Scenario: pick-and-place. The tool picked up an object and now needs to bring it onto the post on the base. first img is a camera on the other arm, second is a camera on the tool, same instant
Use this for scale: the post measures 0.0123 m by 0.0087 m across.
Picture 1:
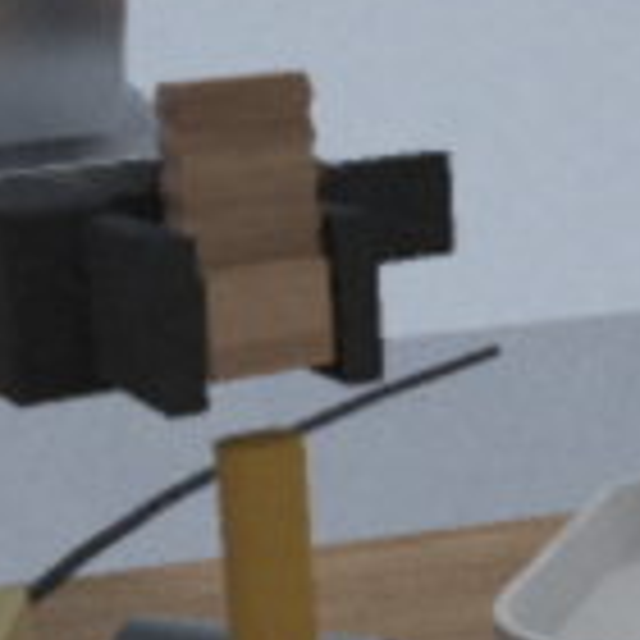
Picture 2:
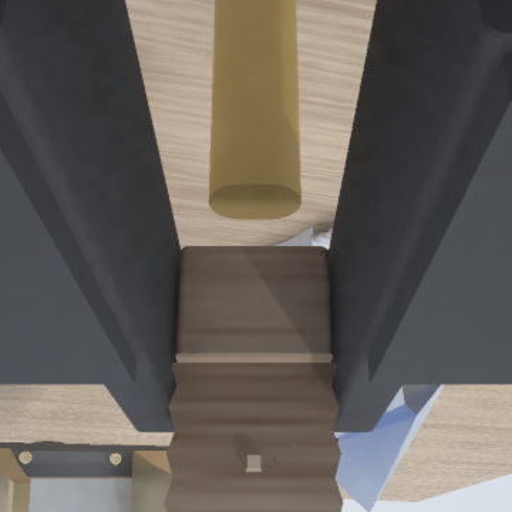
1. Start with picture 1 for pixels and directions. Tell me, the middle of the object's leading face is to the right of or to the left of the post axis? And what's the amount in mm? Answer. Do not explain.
0.0 mm

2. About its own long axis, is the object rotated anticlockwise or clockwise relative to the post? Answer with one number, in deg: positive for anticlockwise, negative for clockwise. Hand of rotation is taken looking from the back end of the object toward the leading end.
0

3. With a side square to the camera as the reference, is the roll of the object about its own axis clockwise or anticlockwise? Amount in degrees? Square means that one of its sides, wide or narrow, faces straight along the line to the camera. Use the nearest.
Anticlockwise, 23°
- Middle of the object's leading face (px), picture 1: [253, 363]
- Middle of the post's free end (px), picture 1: [258, 438]
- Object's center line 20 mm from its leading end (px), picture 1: [241, 212]
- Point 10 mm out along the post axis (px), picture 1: [253, 364]
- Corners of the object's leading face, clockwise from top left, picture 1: [170, 365], [291, 344], [337, 362], [211, 384]
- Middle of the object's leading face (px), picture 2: [254, 271]
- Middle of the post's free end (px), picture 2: [255, 202]
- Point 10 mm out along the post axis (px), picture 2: [254, 270]
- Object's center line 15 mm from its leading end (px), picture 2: [254, 384]
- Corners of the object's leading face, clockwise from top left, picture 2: [179, 244], [329, 244], [319, 294], [190, 294]
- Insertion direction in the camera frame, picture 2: [0.00, -0.93, 0.37]
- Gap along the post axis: 10.1 mm
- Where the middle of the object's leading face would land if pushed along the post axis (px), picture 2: [255, 202]
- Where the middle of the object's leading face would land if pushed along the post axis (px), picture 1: [258, 438]
